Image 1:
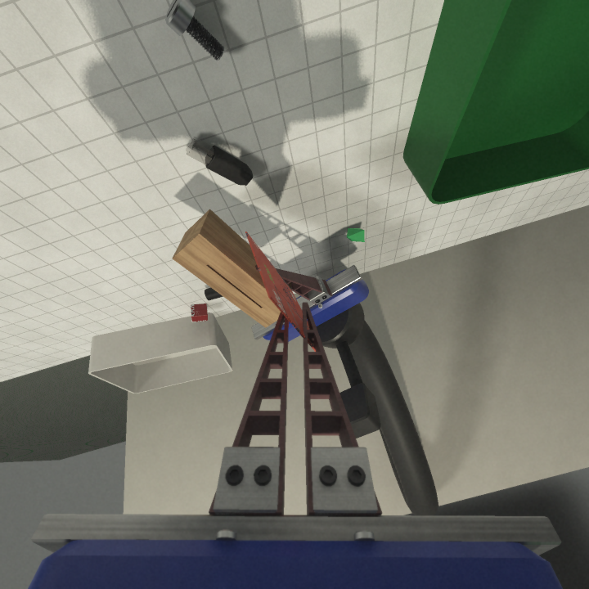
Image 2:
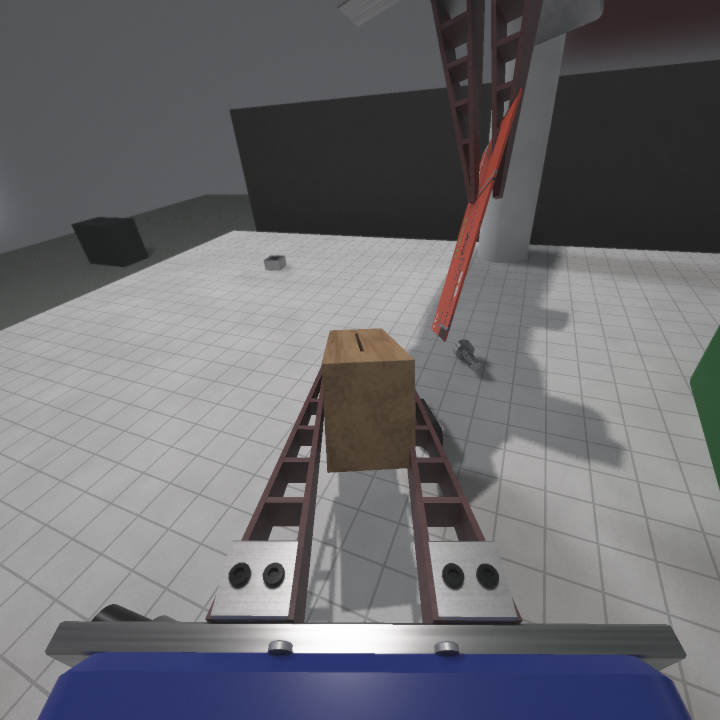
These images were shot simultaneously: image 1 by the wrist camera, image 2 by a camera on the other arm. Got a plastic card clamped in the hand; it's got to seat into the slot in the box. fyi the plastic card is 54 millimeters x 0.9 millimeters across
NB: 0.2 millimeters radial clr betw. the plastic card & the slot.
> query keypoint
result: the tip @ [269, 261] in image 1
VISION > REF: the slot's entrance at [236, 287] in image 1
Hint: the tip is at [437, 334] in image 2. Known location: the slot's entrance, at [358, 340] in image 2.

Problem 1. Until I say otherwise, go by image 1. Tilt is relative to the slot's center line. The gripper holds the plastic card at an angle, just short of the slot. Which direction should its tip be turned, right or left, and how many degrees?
Right, 10.5 degrees
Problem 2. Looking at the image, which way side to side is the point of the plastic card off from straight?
Left
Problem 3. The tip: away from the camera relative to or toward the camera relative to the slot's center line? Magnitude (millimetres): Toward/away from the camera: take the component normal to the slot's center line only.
Toward, 28 mm
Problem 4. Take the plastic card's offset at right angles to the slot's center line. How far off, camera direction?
28 mm too close to the camera.
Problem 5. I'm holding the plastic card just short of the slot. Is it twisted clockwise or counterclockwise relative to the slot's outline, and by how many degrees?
Clockwise, 9.2 degrees.
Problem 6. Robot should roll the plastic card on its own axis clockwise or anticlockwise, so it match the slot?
anticlockwise
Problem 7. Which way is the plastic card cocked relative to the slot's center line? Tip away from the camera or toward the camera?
Away
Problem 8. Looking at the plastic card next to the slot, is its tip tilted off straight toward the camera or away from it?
Its tip is tilted off away from the camera.
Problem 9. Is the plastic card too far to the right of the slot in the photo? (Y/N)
Y
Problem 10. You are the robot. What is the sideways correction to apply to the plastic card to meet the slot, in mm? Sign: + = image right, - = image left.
-21 mm
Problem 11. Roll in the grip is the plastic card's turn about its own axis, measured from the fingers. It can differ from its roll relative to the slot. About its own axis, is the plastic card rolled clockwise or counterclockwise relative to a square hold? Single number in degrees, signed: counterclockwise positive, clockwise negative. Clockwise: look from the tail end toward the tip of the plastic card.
32.4
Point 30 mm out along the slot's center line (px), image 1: [230, 316]
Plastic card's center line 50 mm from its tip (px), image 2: [471, 219]
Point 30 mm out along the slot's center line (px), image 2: [356, 270]
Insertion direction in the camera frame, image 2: [0.03, 0.98, 0.19]
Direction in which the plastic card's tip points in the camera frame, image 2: [-0.25, 0.95, 0.18]
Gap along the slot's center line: 1 mm
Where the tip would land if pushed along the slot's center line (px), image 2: [437, 337]
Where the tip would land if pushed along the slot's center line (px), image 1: [269, 260]
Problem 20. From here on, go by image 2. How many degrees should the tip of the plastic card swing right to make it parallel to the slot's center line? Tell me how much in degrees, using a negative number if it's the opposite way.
16.3
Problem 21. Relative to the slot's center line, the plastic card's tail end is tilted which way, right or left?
Right
